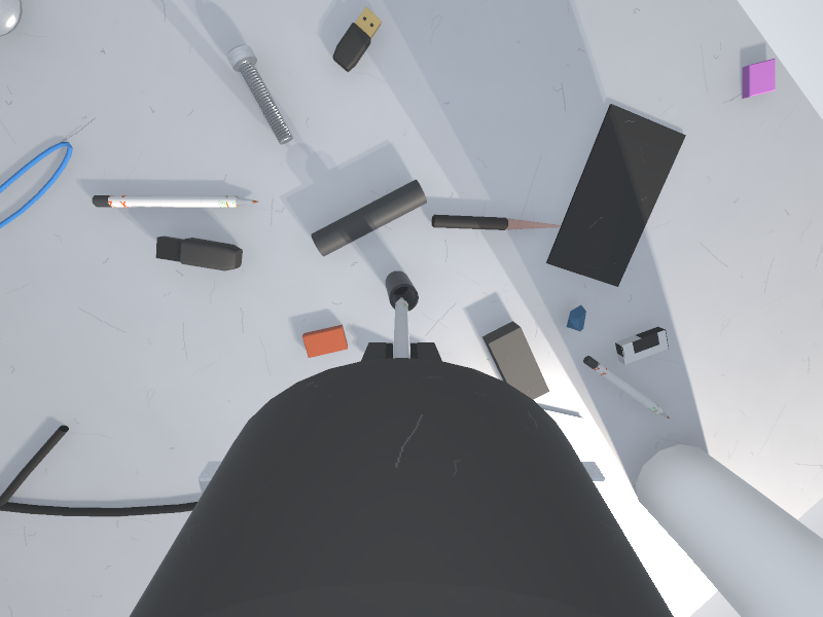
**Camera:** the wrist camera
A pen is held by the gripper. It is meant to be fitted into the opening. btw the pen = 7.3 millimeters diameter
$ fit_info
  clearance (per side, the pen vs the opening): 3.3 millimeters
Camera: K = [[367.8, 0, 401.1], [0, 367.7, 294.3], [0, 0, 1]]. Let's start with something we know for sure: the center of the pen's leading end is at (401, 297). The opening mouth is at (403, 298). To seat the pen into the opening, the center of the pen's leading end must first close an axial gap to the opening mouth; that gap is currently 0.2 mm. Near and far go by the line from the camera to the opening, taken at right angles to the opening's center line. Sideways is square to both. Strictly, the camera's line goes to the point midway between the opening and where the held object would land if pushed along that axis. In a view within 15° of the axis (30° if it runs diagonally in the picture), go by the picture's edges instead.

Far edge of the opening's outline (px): (408, 308)
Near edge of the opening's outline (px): (399, 287)
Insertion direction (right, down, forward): [-0.10, -0.23, 0.97]
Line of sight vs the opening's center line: 15°
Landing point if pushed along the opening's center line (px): (401, 297)

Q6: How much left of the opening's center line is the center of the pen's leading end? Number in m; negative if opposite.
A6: 0.0011

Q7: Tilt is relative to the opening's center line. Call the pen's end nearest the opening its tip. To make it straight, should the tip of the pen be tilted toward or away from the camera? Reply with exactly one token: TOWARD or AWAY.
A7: AWAY

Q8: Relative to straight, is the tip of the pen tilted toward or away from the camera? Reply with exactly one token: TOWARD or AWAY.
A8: TOWARD

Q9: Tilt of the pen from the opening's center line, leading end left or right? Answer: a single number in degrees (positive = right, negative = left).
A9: 8

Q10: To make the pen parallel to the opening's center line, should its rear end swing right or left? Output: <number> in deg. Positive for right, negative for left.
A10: 8

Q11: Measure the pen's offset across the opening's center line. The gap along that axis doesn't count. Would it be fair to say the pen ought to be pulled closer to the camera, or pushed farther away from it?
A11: pushed
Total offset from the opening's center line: 0.0016 m
